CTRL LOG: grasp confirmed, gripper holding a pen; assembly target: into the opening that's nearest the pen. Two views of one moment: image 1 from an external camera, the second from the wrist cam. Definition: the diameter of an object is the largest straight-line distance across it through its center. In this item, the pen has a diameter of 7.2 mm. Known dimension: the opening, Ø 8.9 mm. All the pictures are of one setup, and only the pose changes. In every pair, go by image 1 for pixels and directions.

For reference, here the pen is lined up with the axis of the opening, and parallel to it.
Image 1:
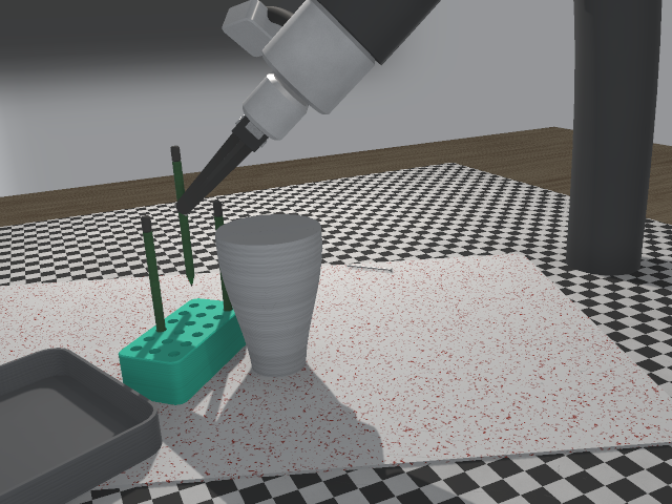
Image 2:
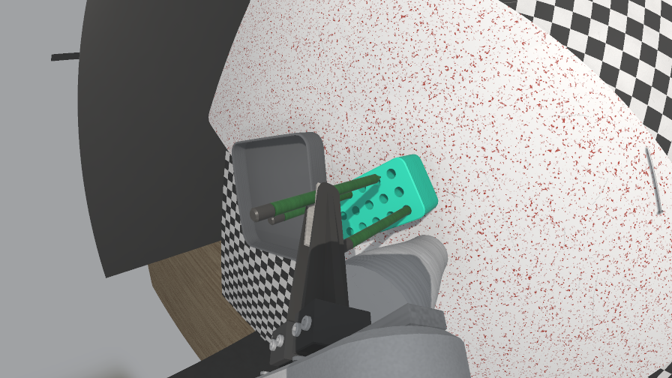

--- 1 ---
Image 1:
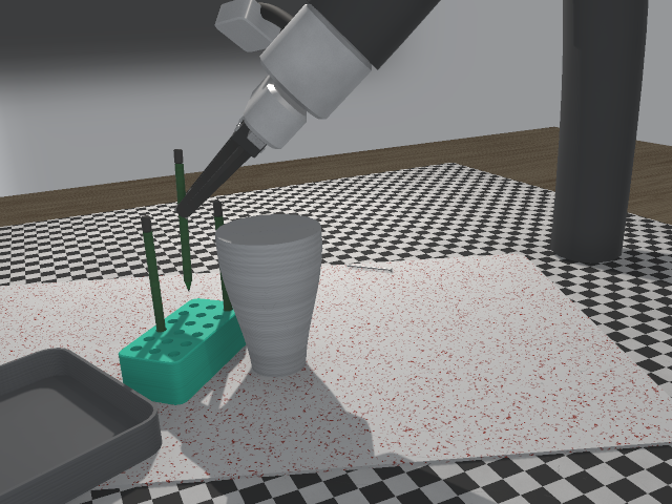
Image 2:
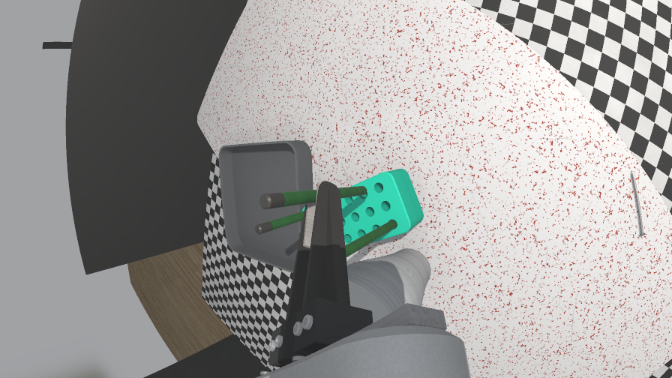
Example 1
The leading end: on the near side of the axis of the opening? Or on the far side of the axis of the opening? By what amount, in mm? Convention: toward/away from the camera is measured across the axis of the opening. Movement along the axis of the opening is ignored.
2 mm to the near side

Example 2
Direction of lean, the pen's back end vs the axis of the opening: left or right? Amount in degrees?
2.5 degrees right
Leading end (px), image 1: x=188, y=291
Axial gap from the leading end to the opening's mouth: 14 mm
